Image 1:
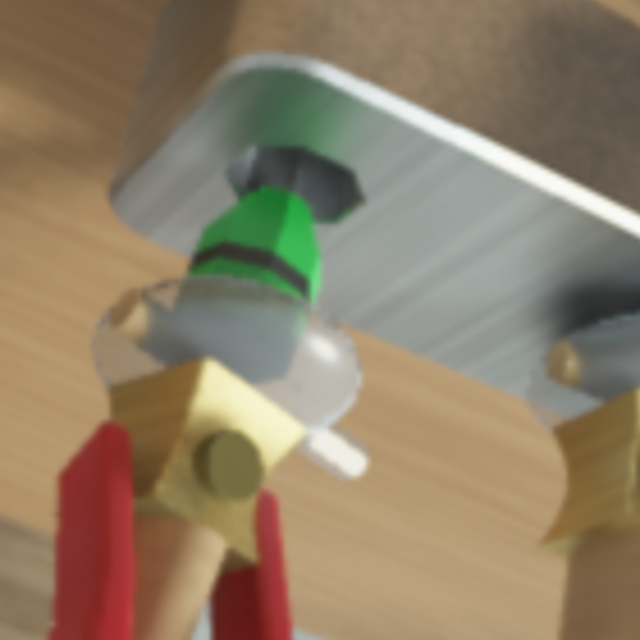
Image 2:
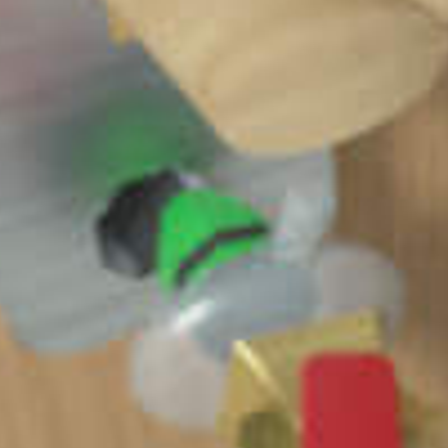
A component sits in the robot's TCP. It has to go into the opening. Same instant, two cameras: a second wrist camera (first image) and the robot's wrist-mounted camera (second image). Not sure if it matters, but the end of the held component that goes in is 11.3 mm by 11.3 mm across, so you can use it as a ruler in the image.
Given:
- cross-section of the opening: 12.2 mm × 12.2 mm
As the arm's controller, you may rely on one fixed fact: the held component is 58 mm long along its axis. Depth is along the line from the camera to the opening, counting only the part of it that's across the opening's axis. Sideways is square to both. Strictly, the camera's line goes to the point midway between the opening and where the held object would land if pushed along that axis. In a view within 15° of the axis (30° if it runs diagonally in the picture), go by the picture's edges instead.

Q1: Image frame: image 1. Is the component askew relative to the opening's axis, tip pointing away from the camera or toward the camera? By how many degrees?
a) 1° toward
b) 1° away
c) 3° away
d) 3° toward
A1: c
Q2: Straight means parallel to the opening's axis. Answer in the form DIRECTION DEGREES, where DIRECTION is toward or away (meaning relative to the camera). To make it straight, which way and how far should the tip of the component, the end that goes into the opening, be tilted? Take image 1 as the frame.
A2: toward 3
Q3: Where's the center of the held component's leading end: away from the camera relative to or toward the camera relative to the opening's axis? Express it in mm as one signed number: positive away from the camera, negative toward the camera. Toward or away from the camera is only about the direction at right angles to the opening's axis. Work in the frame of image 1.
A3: 3.4
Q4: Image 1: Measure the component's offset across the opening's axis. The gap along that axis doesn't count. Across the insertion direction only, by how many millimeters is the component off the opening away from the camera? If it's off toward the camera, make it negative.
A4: +3.4 mm
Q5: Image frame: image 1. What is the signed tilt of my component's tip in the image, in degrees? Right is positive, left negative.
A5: 6°
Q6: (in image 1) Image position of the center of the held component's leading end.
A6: (279, 207)
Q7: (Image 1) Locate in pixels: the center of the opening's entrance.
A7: (294, 186)
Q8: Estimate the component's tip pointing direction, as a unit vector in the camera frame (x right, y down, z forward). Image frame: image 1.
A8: [0.34, -0.75, 0.56]
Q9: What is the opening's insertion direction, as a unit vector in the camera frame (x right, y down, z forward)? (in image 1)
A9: [0.24, -0.81, 0.54]
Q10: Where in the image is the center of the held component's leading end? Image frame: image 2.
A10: (189, 212)
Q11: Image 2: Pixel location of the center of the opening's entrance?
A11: (155, 224)
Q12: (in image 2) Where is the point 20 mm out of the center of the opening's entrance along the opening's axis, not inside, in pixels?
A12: (241, 345)
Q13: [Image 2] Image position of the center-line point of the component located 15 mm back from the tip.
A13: (255, 312)
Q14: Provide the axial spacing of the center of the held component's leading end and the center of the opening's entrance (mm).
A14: 0.5
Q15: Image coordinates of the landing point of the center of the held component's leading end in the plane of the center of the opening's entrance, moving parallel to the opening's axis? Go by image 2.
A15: (186, 209)
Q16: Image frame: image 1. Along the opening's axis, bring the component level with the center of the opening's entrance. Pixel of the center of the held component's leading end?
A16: (280, 202)
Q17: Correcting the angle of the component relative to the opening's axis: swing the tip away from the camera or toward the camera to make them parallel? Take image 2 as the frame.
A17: away
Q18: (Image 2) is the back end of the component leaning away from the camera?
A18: yes
